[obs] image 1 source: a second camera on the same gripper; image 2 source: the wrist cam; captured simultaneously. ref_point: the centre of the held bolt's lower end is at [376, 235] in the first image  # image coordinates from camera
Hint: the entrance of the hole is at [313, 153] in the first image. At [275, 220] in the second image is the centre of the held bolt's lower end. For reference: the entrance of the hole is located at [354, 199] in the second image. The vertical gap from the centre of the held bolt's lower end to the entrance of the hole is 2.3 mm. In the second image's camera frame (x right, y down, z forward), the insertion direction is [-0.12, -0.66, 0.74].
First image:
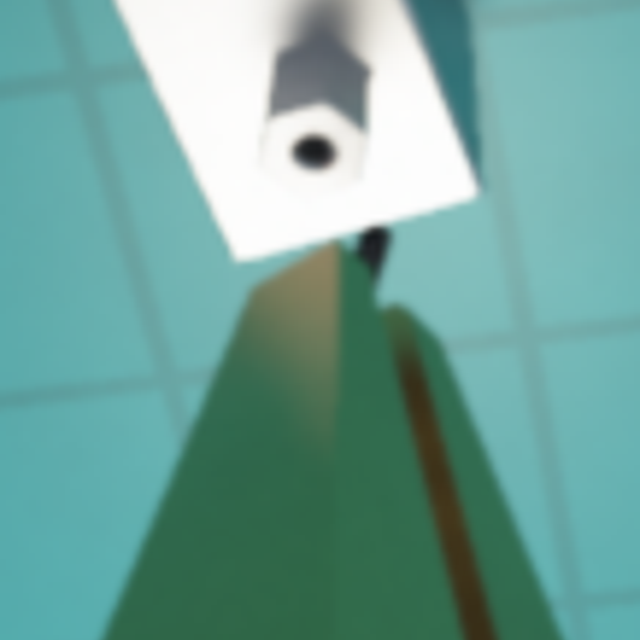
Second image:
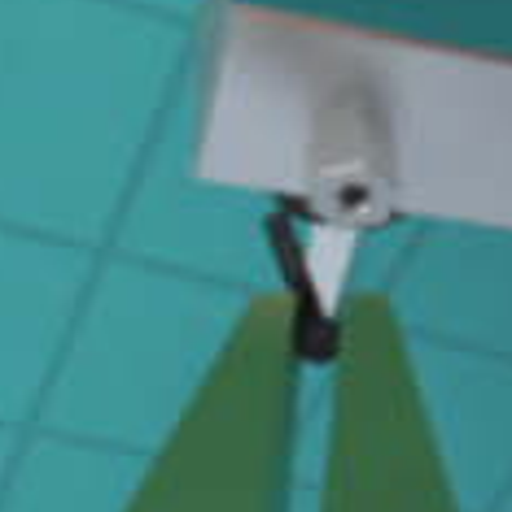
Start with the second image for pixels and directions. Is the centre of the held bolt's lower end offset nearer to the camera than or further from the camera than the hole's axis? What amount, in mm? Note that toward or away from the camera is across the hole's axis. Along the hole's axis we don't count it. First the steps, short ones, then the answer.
The second image: leading end at [275, 220], hole at [354, 199]
The first image: leading end at [376, 235], hole at [313, 153]
Let g be the gap along the axis, d the offset away from the second image's camera, and s the offset to the right in the second image
s ≈ -8.9 mm
In the second image it looks 1.5 mm out along the axis: 0.64 g + 0.76 d + 0.03 s = 1.5
In the first image it looks 6.7 mm out along the axis: 0.56 g - 0.53 d - 0.64 s = 6.7
Solving: g = 2.2 mm, d = 0.5 mm
=> 0.5 mm further

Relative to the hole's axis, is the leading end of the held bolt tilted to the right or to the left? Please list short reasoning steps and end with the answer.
Leading end at [275, 220]
20 mm back along its center line: [322, 343]
If it were straight, that would be at [278, 349]
The difference has a component of 44.4 px to the right
At about 10.04 px/mm, that's 44.4 / 10.04 = 4.4 mm
Its back end leans asin(4.4 / 20) = 13° that way, so its leading end points to the left
=> Left
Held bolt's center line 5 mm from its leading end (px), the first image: [368, 261]
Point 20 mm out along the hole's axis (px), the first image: [301, 298]
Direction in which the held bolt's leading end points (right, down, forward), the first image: [0.18, -0.25, 0.95]
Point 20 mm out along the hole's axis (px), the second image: [365, 324]
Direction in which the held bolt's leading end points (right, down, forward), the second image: [-0.34, -0.63, 0.70]
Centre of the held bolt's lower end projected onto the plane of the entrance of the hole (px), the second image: [275, 207]
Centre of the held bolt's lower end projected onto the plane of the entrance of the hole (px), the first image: [376, 220]
